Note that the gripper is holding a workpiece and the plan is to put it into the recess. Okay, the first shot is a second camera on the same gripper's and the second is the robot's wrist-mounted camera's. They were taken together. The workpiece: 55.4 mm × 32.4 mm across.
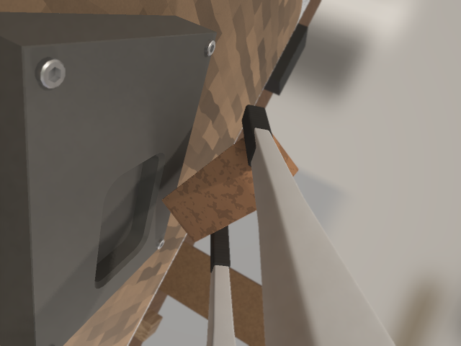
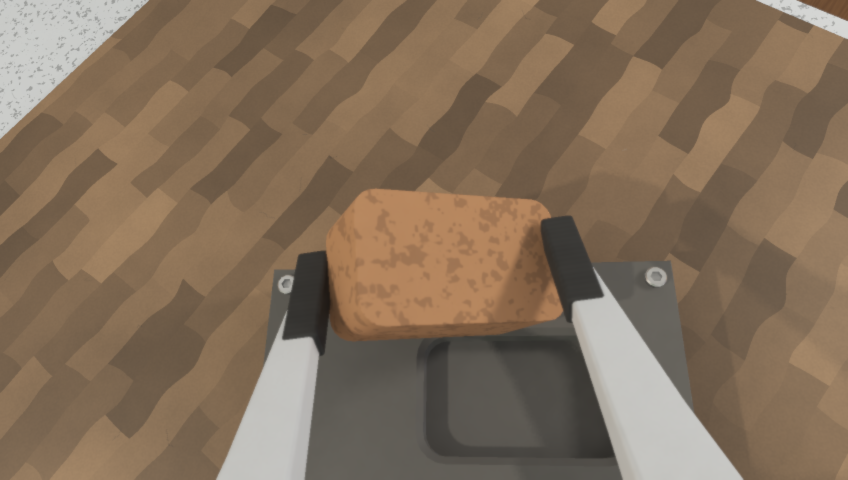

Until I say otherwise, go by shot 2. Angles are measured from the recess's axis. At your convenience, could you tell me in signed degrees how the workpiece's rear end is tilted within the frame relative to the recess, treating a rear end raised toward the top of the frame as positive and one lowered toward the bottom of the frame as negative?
-3°
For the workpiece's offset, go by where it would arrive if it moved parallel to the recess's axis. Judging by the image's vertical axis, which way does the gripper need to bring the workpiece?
Down
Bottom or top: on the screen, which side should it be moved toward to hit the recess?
bottom
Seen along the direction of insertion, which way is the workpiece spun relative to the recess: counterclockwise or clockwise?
It's spun counterclockwise.
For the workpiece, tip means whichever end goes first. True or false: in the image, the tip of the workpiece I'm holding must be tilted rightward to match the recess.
True
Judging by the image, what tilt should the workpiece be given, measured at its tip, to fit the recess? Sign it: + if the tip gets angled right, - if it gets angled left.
30°
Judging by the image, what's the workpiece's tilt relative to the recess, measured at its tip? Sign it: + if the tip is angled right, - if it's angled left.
-30°
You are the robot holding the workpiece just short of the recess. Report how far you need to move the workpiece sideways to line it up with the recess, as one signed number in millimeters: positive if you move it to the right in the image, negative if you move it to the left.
+26.2 mm
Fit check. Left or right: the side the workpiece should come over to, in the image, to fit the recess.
Right
